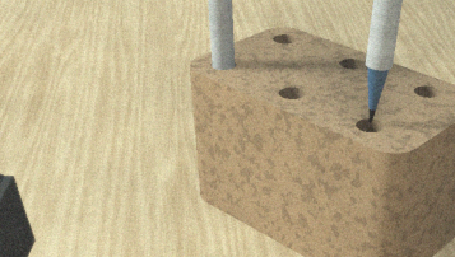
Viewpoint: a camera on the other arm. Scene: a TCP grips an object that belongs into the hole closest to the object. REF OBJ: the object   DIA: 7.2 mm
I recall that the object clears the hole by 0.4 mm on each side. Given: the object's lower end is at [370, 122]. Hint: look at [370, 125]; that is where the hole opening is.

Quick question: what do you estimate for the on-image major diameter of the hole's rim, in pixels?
29
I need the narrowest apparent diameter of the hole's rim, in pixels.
14
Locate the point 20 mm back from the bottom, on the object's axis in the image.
[380, 53]
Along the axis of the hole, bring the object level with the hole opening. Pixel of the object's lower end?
[370, 125]
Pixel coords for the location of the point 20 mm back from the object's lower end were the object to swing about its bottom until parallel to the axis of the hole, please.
[376, 53]
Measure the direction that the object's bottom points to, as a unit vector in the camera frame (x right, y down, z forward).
[-0.09, 0.79, 0.60]
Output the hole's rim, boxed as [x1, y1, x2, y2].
[355, 118, 384, 132]
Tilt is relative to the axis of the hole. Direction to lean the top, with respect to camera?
Toward the camera.
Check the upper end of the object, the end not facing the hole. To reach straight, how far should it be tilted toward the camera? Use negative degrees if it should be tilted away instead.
2°
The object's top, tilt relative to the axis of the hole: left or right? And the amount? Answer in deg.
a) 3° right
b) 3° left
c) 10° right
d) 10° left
a
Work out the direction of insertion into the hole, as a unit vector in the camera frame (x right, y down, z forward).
[-0.03, 0.78, 0.63]
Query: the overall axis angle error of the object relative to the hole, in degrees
4
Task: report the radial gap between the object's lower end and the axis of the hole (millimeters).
0.0
